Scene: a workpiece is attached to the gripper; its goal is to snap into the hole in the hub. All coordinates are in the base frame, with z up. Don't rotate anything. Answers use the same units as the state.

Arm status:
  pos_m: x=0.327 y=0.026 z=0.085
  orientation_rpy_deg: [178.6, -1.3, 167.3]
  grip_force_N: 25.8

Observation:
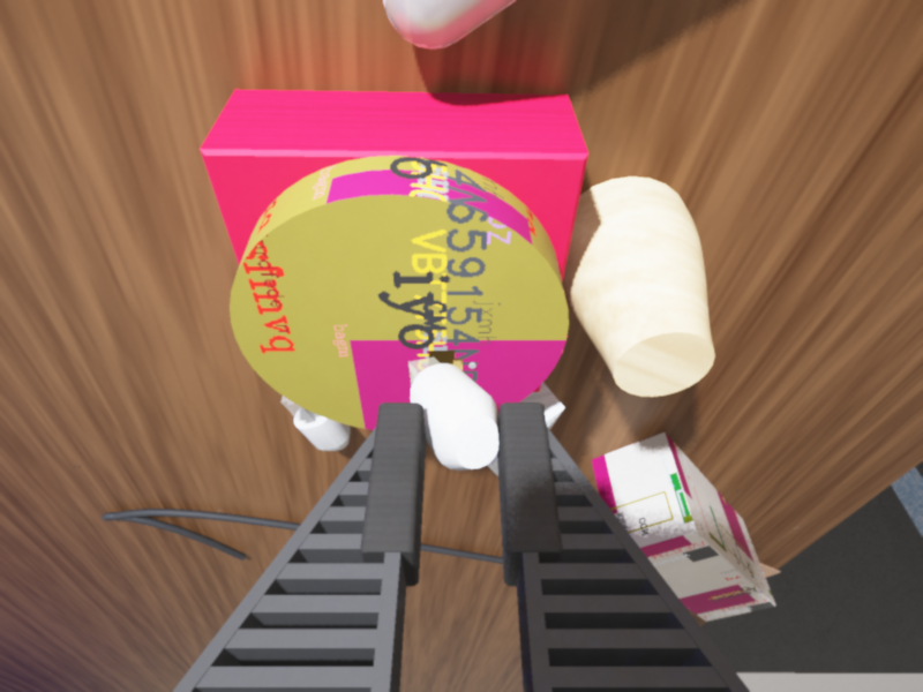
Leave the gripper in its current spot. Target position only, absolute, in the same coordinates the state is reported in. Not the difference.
x=0.327 y=0.026 z=0.085
